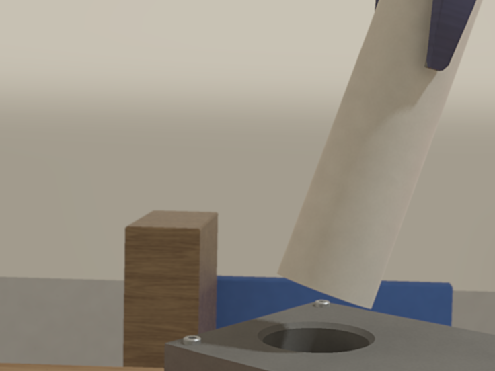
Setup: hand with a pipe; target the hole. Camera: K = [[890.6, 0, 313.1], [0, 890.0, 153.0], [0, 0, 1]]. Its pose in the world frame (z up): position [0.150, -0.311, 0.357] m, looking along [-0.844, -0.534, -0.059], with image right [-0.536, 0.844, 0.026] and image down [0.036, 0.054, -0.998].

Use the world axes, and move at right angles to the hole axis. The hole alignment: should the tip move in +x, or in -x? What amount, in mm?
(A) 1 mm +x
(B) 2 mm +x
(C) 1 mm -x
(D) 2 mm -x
D
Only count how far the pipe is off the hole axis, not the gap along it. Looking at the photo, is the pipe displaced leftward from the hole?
No
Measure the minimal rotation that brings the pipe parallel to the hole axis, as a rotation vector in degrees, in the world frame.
[11, 18, 0]
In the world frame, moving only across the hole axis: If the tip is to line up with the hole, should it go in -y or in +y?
-y
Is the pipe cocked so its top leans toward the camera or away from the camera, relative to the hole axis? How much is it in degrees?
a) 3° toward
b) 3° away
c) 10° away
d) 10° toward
c
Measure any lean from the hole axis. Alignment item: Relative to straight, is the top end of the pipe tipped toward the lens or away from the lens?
The top end is tipped 10° away from the lens.
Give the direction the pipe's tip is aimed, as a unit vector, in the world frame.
[0.30, -0.19, -0.93]
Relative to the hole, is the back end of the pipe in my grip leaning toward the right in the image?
Yes
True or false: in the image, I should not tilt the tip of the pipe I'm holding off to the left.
True
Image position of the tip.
(323, 290)
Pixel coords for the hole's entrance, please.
(316, 336)
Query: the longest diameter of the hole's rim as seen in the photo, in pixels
107 px
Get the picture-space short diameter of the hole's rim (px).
28 px
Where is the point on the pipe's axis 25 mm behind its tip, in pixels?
(353, 210)
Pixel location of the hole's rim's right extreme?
(369, 337)
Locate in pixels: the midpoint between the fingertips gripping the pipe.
(407, 70)
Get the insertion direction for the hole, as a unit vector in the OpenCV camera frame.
[-0.03, 1.00, 0.06]
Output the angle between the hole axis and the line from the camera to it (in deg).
75°
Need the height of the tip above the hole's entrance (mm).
15 mm
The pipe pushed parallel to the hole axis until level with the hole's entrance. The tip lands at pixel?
(322, 339)
